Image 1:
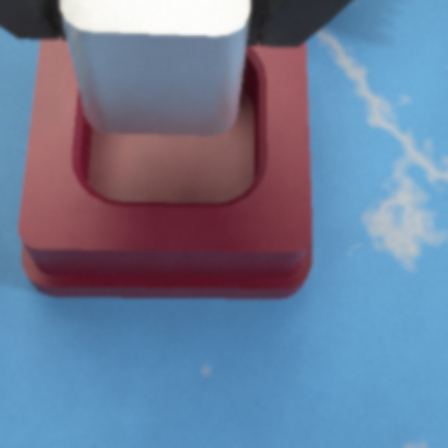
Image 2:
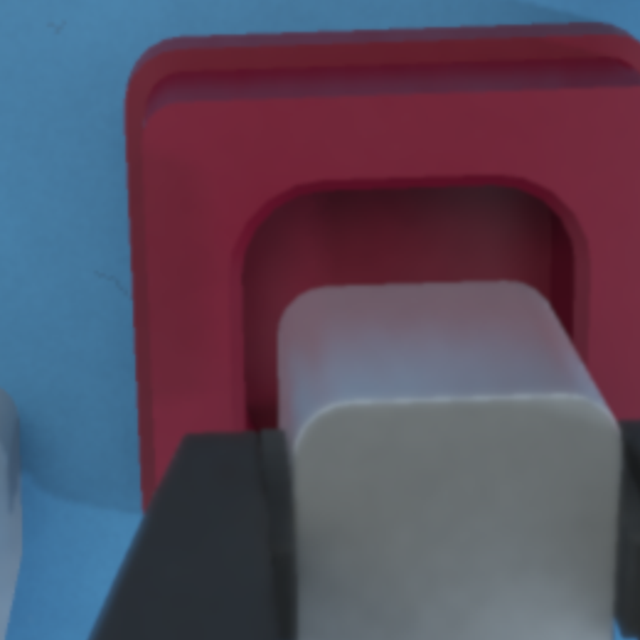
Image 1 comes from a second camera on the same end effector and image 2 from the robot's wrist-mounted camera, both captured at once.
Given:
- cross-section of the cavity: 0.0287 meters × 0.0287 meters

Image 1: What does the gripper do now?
It's lined up and straight, so guide it straight in.

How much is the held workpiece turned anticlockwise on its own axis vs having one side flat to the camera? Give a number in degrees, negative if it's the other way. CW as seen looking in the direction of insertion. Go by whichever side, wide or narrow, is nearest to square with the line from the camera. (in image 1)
-5
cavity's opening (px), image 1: (172, 115)
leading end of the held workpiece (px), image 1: (163, 66)
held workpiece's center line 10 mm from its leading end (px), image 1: (161, 33)
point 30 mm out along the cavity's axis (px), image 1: (169, 22)
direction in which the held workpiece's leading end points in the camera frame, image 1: [-0.08, 0.45, 0.89]
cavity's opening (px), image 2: (409, 354)
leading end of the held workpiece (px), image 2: (415, 415)
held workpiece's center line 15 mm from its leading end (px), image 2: (434, 480)
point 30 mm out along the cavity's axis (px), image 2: (446, 471)
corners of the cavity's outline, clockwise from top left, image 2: (239, 196), (580, 185), (569, 503), (247, 513)
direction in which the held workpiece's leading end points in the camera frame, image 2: [0.01, -0.37, 0.93]
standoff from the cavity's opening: 17.0 mm
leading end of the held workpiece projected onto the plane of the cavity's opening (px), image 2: (396, 353)
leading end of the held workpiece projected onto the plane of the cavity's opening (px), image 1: (165, 115)

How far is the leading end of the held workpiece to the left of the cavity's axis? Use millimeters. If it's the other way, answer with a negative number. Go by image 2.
1.0

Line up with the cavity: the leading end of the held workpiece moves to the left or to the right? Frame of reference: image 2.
right
